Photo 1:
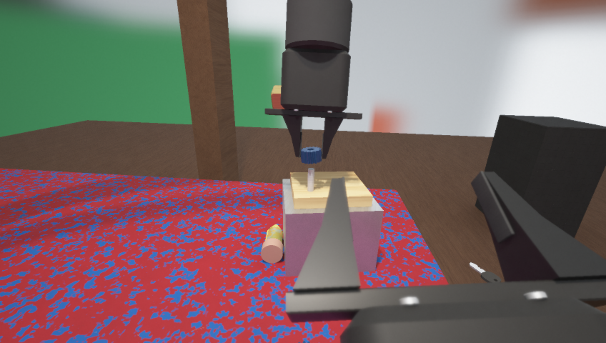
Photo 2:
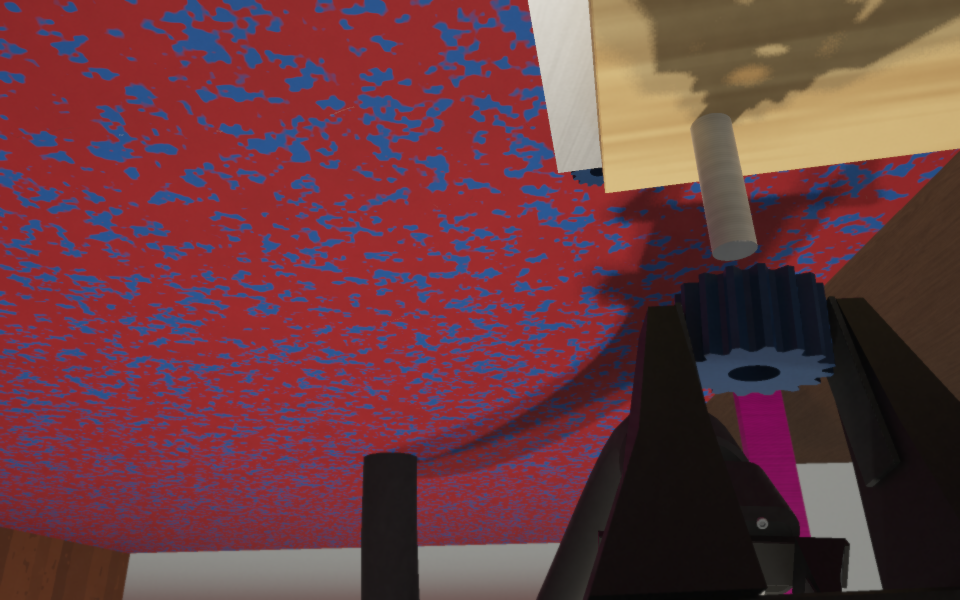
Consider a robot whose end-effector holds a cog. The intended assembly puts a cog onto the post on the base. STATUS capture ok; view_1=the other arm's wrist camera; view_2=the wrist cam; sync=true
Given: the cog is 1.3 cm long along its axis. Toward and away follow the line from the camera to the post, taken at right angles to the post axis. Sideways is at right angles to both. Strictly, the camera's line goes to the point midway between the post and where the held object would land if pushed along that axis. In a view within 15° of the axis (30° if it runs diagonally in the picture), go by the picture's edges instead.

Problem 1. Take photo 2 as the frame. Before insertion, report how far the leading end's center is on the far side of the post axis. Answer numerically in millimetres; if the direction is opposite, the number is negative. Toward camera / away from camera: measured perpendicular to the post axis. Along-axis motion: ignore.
-1.1
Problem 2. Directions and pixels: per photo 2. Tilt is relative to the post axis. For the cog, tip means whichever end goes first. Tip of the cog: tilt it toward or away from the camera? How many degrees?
Toward, 2°
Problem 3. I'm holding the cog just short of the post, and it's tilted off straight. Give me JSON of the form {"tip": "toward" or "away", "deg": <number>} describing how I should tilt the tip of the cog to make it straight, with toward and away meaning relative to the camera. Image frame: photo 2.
{"tip": "toward", "deg": 2}
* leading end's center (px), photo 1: (311, 160)
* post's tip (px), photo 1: (311, 168)
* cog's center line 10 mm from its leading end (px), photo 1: (310, 152)
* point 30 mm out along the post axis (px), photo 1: (312, 142)
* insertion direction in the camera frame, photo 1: [-0.03, 0.94, 0.35]
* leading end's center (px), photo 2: (746, 295)
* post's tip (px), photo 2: (734, 250)
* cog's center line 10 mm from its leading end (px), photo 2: (752, 354)
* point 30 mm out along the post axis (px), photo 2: (769, 426)
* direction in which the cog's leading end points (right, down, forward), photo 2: [0.07, -0.91, 0.42]
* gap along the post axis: 8.9 mm
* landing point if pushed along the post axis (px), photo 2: (737, 247)
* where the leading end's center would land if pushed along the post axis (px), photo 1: (311, 168)
